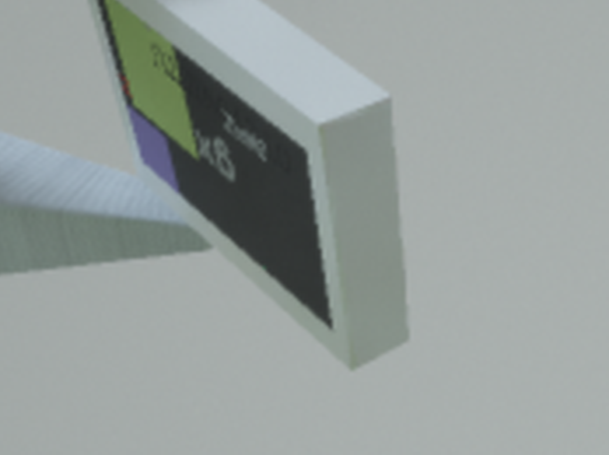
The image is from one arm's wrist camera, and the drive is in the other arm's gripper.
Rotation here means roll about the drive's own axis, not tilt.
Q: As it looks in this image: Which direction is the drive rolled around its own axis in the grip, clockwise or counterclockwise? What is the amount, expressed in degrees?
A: 5° counterclockwise
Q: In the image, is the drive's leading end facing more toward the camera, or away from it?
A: toward
